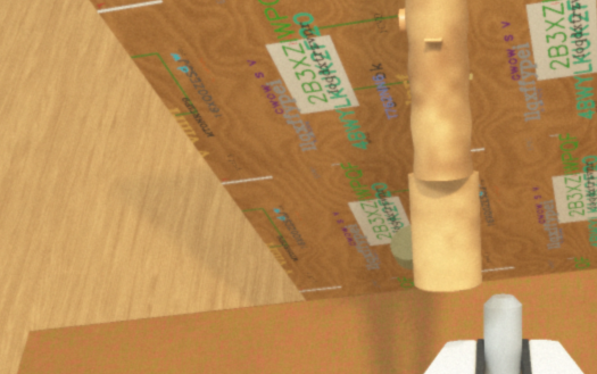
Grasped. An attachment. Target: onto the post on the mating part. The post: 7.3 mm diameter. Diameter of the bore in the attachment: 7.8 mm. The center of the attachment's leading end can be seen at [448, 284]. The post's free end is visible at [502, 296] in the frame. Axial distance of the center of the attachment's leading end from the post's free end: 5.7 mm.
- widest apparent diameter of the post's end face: 21 px
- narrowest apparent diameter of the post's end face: 5 px
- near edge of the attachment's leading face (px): [447, 292]
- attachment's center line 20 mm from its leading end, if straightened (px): [445, 165]
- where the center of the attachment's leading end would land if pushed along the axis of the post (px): [448, 316]

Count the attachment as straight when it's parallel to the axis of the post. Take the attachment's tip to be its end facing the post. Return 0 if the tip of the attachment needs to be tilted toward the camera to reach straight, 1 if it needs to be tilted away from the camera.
0

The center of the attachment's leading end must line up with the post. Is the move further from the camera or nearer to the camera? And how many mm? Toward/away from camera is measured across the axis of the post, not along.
15.9 mm further

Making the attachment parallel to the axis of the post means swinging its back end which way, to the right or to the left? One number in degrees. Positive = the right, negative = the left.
+1
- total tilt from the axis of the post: 3 degrees
